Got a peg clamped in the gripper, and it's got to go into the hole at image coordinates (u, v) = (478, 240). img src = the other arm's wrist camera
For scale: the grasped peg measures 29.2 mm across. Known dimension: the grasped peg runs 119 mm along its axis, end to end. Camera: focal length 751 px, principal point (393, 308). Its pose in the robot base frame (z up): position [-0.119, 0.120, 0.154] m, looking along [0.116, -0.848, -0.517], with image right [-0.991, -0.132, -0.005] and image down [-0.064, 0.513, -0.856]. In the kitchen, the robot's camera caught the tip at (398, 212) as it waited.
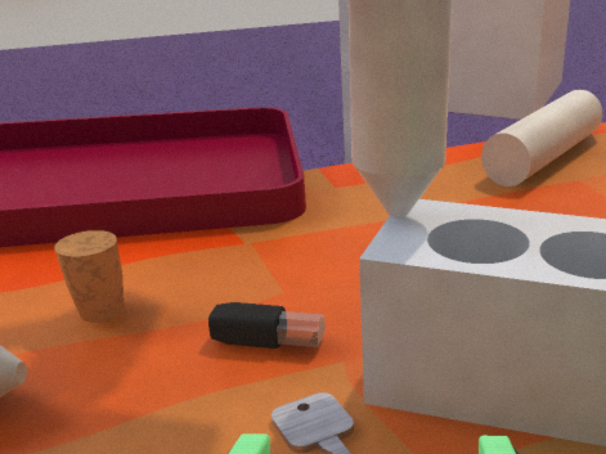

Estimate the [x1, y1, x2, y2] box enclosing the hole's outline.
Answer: [427, 219, 529, 263]

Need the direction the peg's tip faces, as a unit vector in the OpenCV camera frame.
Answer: [-0.01, 0.87, 0.50]

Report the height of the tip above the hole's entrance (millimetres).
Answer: 1.7 mm

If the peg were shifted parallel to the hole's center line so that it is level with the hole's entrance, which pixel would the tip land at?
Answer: (398, 217)

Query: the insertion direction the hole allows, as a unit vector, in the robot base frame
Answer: [0.00, 0.00, -1.00]

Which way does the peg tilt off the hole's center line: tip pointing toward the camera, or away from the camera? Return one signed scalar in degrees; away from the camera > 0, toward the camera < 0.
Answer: -1.1

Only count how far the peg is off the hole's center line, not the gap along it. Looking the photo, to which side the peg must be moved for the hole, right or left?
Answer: Right

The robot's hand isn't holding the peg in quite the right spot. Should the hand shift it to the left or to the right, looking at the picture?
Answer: It should shift it to the right.

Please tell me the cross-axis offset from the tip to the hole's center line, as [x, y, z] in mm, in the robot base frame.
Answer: [-26.4, 13.7, 0.0]

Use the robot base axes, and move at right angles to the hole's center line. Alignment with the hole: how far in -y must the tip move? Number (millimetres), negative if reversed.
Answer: -13.7

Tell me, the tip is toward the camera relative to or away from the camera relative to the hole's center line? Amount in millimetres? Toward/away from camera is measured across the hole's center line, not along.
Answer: away, 15.6 mm
